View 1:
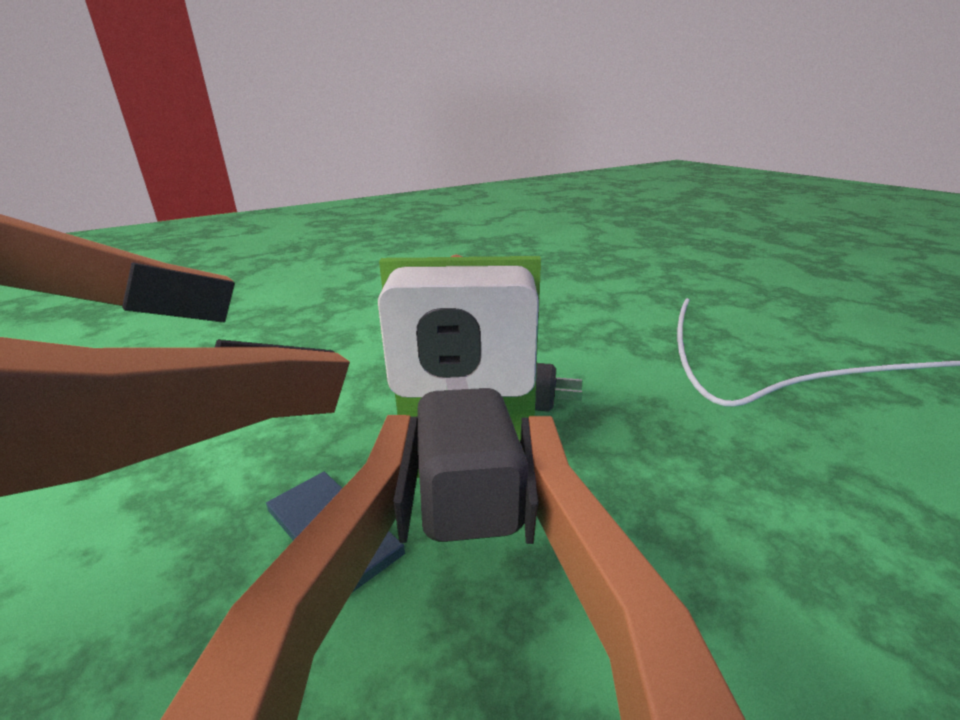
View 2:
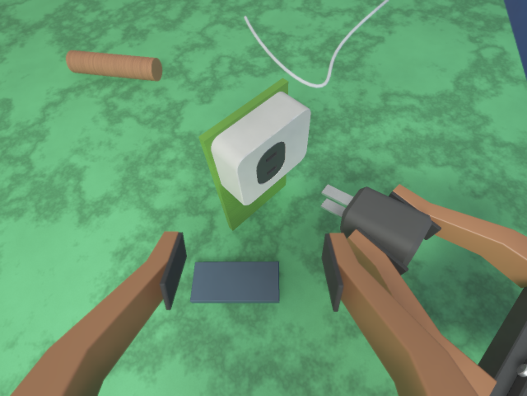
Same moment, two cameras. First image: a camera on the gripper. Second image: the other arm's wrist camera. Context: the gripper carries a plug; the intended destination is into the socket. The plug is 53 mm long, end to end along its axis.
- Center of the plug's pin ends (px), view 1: [456, 397]
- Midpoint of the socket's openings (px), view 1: [449, 344]
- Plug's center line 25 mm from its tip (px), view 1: [463, 438]
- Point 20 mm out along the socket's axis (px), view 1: [445, 371]
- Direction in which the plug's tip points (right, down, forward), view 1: [-0.14, -0.37, 0.92]
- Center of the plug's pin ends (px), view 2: [323, 195]
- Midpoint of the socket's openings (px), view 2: [271, 163]
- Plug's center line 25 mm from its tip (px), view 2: [365, 217]
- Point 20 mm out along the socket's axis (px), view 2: [296, 183]
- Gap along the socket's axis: 36.2 mm
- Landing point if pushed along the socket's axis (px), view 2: [277, 159]
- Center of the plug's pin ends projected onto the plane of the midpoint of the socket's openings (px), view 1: [461, 345]

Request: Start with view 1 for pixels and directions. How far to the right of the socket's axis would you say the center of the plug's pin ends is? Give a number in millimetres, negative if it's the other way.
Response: 4.6

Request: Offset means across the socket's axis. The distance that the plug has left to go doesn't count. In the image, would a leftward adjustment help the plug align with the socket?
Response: Yes

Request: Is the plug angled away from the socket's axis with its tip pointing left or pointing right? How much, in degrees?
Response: 7° left

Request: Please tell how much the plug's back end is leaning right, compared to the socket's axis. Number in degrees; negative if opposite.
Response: 7

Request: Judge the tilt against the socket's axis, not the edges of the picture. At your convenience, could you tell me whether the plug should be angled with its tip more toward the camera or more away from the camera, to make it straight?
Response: Toward

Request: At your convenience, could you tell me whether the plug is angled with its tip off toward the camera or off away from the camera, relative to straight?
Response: Away

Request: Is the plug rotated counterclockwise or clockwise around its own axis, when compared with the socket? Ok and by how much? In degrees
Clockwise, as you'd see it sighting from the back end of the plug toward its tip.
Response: 1° clockwise
